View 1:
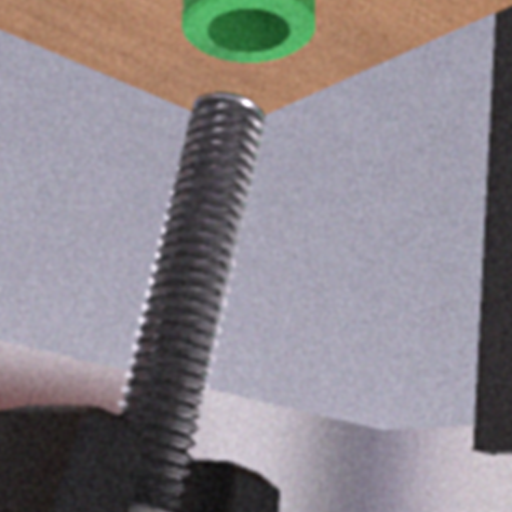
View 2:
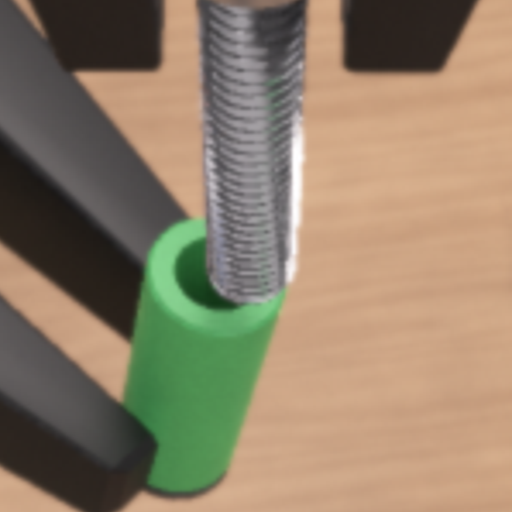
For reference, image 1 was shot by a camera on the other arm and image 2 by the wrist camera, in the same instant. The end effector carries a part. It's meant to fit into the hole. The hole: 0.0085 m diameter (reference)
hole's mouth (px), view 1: (248, 31)
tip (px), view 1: (229, 110)
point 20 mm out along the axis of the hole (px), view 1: (248, 218)
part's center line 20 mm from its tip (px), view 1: (188, 290)
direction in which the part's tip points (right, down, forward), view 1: [0.20, -0.93, 0.33]
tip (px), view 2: (250, 267)
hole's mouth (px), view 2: (217, 273)
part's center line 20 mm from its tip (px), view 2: (251, 131)
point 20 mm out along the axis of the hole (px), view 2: (255, 126)
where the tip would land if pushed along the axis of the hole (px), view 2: (237, 312)
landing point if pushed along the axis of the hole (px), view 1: (230, 52)

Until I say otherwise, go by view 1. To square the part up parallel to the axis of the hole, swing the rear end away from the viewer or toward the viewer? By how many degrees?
3° away

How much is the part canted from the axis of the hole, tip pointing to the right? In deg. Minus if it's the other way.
11

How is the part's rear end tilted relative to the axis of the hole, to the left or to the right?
left

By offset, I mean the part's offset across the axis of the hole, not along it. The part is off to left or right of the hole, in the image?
Left

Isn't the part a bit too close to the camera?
No

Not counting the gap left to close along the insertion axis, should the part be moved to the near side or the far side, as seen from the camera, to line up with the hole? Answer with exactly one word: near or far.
near
